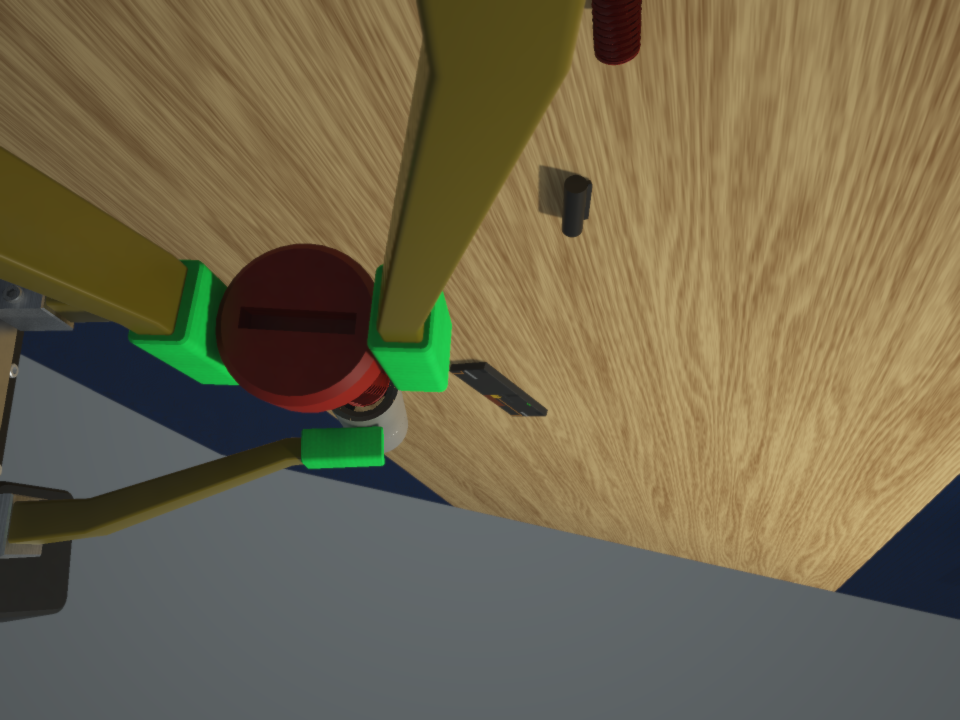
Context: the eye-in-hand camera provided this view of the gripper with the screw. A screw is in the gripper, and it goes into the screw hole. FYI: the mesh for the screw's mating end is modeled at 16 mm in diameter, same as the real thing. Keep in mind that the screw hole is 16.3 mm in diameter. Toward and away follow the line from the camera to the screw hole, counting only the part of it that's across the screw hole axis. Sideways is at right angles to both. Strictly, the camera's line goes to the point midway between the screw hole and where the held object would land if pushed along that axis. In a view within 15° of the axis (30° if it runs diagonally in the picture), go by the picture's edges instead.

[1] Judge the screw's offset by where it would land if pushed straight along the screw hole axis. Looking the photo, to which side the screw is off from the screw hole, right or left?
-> Right
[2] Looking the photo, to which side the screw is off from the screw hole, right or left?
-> Right
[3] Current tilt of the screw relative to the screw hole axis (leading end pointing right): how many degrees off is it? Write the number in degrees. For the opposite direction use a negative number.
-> 6
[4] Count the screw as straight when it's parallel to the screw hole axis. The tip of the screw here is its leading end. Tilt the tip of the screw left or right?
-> Left
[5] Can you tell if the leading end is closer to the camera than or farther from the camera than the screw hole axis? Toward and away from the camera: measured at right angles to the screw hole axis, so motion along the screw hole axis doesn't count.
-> Closer
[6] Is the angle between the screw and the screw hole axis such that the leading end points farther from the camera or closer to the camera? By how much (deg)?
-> 4 deg farther
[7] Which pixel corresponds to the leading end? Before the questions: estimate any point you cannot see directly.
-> [362, 378]
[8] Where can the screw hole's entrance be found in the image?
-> [360, 384]
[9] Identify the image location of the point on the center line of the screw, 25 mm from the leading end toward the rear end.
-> [342, 361]
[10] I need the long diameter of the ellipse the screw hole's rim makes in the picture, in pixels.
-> 54
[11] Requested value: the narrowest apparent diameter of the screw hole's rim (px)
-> 50
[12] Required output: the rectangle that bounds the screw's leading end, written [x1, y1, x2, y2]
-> [335, 353, 388, 404]
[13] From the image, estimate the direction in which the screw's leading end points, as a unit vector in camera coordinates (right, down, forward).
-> [0.00, 0.20, 0.98]
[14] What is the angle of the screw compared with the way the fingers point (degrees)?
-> 8
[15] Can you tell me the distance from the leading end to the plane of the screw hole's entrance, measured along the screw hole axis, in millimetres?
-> 21.2
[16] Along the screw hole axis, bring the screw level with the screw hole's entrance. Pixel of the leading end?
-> [370, 397]
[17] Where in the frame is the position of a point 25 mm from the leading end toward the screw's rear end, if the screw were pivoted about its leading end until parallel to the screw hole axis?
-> [349, 349]
